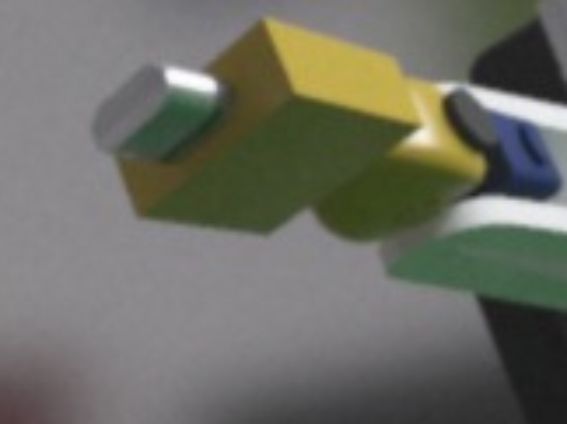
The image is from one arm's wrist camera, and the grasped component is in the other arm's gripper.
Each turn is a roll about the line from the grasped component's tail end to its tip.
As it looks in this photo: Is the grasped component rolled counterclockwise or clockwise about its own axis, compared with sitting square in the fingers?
Counterclockwise
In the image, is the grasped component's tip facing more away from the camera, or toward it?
Toward
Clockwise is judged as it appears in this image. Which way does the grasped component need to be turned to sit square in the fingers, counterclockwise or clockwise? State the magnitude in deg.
5° clockwise
